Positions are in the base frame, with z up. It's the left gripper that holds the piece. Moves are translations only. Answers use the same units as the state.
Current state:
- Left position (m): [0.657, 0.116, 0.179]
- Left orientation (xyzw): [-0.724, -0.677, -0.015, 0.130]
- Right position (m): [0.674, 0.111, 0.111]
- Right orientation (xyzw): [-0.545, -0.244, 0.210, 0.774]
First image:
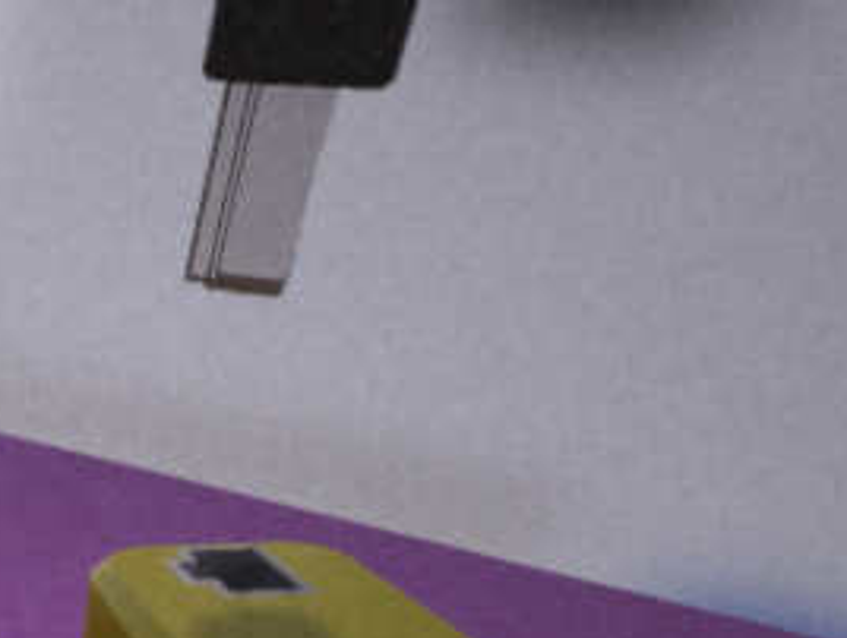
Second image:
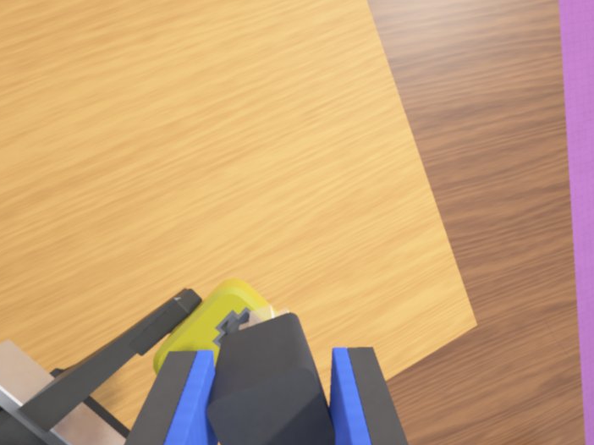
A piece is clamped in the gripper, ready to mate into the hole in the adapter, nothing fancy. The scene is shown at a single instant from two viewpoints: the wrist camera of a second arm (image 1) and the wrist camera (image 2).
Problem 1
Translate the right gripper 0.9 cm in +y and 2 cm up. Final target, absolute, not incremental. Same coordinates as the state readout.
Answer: [0.674, 0.120, 0.131]
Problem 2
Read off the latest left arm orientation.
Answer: [-0.724, -0.677, -0.015, 0.130]
